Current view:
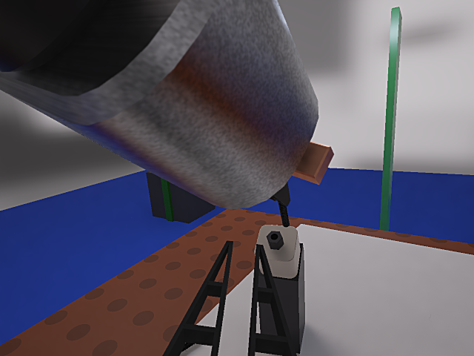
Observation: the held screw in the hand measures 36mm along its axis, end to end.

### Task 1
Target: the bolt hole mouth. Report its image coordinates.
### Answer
[274, 236]
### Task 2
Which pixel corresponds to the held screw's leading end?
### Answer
[286, 224]
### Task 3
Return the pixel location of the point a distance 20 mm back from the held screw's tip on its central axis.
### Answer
[282, 206]
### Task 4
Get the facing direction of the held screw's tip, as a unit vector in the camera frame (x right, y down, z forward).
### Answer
[0.23, 0.72, 0.65]
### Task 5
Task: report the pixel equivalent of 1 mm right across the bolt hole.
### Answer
1.4
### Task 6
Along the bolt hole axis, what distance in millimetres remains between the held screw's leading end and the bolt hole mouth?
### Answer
8.1 mm
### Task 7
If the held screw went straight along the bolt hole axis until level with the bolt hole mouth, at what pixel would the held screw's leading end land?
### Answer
[287, 231]
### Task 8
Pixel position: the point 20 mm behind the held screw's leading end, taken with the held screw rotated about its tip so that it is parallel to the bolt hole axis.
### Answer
[282, 206]
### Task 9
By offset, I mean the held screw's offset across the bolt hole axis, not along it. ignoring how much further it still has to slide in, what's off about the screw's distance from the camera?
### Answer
it's too far
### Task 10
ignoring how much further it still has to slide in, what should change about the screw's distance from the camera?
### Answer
make it closer
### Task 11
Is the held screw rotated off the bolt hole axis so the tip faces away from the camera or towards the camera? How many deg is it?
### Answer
0°
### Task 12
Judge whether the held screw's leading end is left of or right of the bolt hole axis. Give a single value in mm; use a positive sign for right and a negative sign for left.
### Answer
10.1
